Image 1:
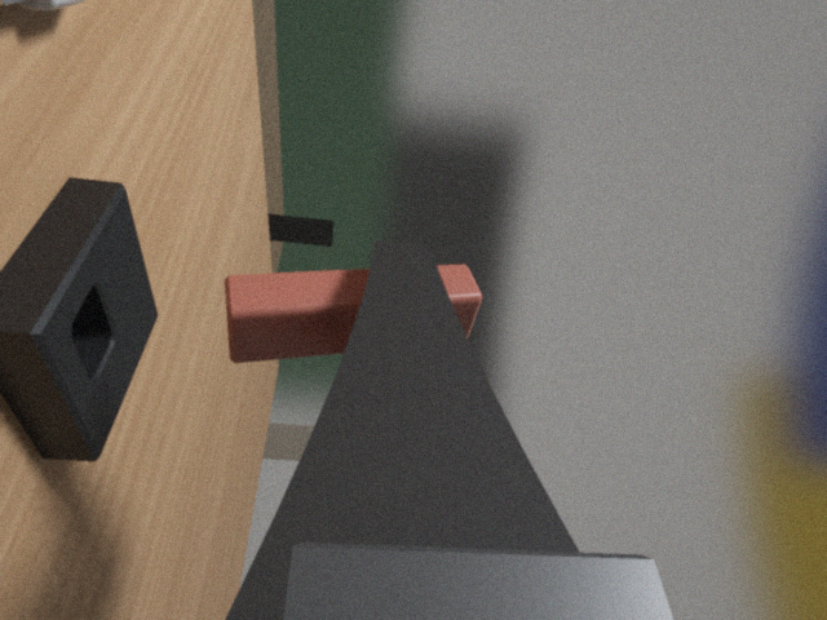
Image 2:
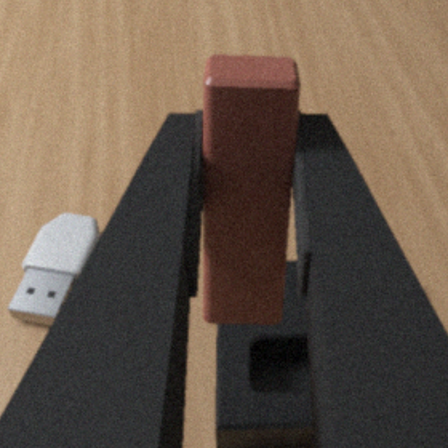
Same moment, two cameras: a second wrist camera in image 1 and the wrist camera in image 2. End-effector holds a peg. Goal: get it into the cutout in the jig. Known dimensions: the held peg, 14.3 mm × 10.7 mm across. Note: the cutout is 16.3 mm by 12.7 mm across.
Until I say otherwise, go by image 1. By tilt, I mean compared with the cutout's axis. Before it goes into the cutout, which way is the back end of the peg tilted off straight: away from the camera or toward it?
The back end is tilted 11° away from the camera.
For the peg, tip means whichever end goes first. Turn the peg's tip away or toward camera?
away
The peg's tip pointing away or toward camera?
toward
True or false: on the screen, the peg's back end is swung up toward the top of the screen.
True
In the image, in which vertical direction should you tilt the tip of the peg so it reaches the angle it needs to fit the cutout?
Up
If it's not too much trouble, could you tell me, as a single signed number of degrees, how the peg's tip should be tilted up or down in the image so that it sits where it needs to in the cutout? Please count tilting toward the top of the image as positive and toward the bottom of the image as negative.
+10°
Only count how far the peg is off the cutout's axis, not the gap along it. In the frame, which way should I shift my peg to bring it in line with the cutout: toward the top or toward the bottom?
bottom
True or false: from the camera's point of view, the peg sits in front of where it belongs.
True
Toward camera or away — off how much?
9.3 mm toward the camera.
